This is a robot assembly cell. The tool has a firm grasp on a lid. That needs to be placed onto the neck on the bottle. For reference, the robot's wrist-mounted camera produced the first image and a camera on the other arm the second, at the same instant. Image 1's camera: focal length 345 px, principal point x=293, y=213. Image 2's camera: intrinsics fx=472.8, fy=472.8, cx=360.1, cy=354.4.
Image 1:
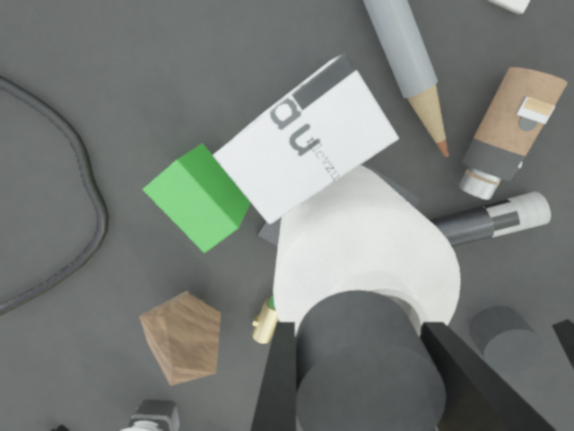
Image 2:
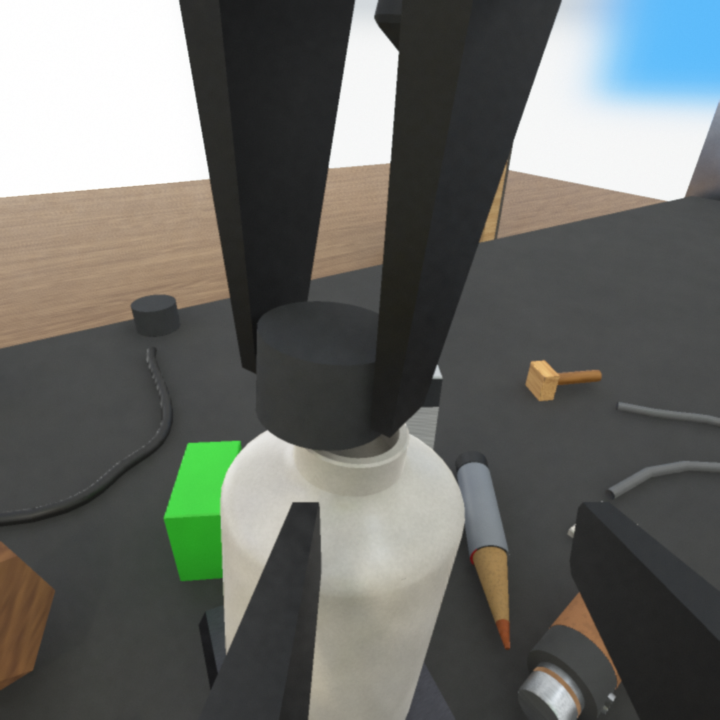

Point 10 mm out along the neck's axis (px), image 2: x=357, y=394
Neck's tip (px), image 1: x=380, y=330
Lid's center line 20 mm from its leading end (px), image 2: x=330, y=338
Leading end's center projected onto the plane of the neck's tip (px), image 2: x=323, y=417
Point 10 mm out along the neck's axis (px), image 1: x=388, y=353
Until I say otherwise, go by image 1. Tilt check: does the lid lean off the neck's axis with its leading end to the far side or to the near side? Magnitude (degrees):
0°
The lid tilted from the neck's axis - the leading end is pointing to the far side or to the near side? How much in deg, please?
0°
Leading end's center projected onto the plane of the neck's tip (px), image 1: x=352, y=335
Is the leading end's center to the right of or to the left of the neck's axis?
Left
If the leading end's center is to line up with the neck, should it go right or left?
Right
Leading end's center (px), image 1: x=354, y=341
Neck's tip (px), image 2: x=353, y=426
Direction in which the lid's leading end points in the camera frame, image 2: [-0.12, 0.88, 0.46]
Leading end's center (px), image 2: x=323, y=408
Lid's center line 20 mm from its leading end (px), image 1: x=368, y=396
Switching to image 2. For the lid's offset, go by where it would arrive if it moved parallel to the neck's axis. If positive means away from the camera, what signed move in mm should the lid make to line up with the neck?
-2.7 mm
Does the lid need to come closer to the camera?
Yes.
